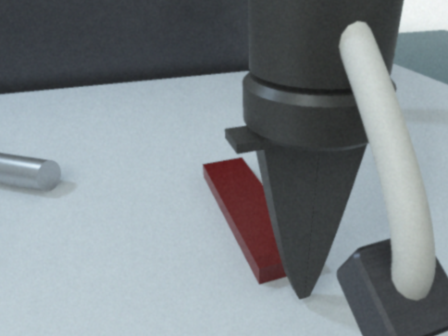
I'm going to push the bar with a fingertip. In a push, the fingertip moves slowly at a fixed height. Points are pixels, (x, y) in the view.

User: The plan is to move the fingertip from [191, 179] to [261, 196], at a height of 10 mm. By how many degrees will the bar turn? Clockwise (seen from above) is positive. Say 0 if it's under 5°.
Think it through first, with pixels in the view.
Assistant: In the view, it goes mostly right.
The center of mass is at [248, 208].
The push's line passes above the center of mass.
Pushing right, above the center of mass, turns it clockwise.
Answer: 28
